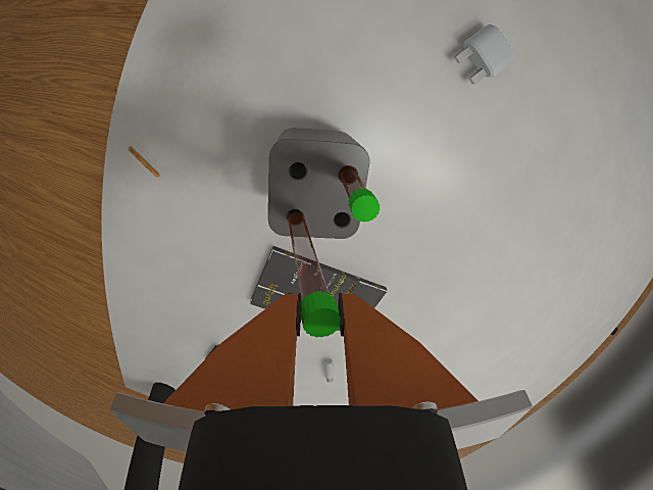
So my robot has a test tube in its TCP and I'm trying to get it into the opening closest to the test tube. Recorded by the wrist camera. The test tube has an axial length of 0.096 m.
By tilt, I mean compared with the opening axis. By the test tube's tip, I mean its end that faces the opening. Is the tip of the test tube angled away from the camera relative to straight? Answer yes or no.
yes
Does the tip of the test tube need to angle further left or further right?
Further right
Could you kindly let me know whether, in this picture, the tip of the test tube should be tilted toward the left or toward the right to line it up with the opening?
The tip should be tilted toward the right.
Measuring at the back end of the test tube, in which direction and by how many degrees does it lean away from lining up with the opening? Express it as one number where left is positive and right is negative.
-6°
